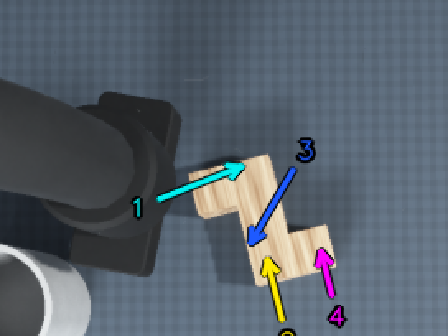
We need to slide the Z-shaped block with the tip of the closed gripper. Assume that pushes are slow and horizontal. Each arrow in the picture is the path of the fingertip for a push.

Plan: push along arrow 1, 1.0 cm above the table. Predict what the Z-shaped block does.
It slides, and turns clockwise by about 30° (seen from above).

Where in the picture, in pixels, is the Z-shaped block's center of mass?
(264, 221)

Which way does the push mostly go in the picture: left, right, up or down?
right
